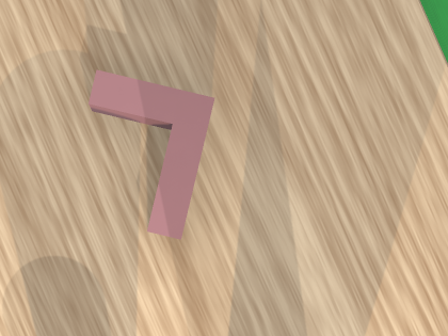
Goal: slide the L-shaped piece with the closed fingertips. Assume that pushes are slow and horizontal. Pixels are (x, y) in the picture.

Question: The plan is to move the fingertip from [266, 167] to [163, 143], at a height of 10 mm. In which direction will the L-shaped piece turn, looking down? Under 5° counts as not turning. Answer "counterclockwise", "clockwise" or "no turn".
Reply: no turn
